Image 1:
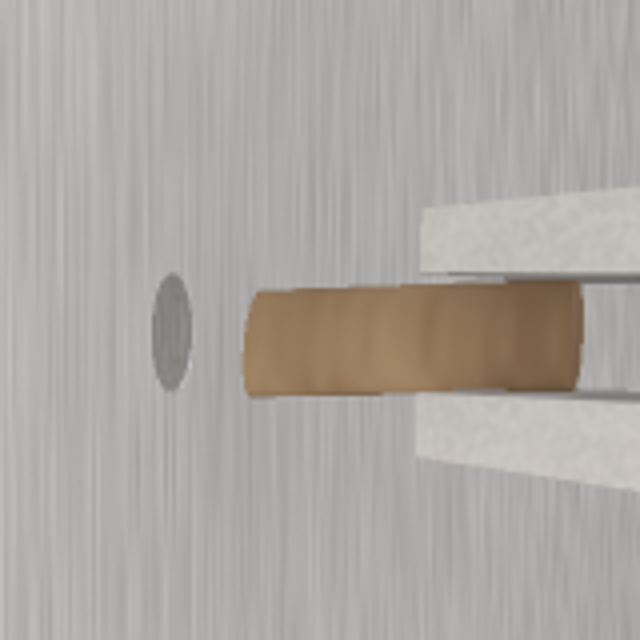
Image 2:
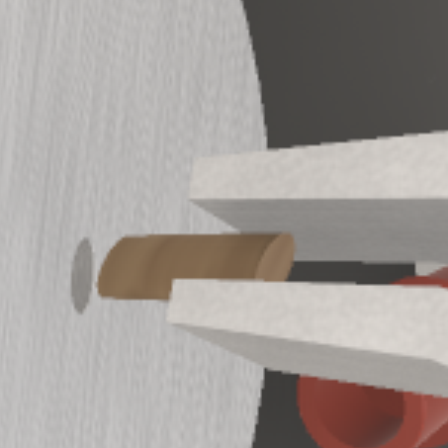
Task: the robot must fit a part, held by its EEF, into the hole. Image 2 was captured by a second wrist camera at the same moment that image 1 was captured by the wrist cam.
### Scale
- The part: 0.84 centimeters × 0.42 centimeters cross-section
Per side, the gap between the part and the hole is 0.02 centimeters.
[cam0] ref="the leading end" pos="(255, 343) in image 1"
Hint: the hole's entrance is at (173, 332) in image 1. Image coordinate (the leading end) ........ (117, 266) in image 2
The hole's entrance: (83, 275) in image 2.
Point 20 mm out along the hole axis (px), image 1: (390, 351)
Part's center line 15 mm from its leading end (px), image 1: (447, 337)
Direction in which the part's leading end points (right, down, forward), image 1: [-0.95, 0.04, 0.32]
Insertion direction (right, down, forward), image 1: [-0.82, -0.04, 0.57]
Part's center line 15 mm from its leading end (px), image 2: (209, 267)
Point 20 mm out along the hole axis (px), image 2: (234, 273)
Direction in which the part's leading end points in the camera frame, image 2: [-0.68, 0.03, 0.74]
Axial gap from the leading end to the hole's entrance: 6 mm
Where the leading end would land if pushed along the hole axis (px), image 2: (73, 267)
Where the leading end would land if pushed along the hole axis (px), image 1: (193, 337)
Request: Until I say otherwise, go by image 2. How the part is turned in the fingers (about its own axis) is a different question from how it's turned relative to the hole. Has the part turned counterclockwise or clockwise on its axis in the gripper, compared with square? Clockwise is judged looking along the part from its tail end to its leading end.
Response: Clockwise
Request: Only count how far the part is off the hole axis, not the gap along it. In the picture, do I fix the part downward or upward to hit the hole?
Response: Fix it downward in the picture.
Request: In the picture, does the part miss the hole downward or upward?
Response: It misses upward in the picture.
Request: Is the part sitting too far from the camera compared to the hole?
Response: No
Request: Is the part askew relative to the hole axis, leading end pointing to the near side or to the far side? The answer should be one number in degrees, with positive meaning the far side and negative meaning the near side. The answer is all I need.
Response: +17
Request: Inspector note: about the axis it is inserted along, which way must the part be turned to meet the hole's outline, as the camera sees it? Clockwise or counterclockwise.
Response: counterclockwise
